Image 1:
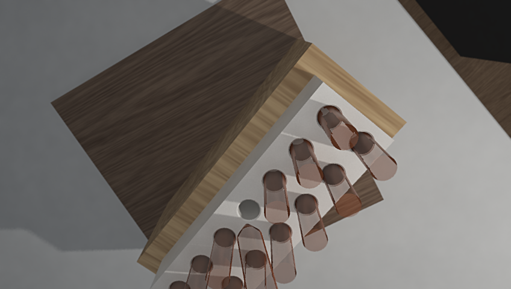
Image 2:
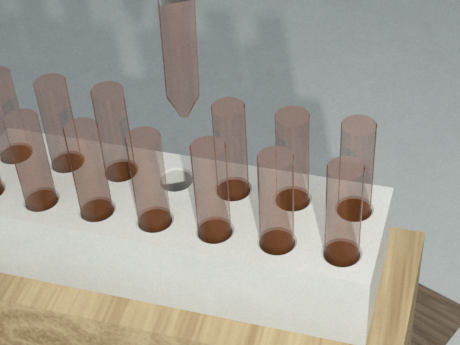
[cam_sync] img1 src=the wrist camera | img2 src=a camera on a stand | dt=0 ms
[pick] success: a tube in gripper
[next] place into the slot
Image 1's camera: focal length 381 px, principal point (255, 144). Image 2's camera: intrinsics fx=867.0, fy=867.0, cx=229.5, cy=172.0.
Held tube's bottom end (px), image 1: (247, 226)
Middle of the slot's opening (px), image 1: (248, 210)
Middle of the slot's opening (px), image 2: (175, 179)
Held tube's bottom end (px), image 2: (184, 115)
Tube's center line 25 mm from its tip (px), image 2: (181, 74)
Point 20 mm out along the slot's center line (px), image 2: (171, 146)
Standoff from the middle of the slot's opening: 35.9 mm
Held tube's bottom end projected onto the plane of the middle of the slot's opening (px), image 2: (190, 175)
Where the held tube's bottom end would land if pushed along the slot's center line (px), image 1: (248, 201)

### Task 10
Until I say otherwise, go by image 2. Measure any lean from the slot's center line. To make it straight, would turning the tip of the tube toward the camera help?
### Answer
Yes

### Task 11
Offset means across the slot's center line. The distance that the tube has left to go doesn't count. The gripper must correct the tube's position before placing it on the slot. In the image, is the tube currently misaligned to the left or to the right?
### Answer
To the right

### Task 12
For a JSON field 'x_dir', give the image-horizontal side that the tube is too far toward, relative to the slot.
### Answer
right
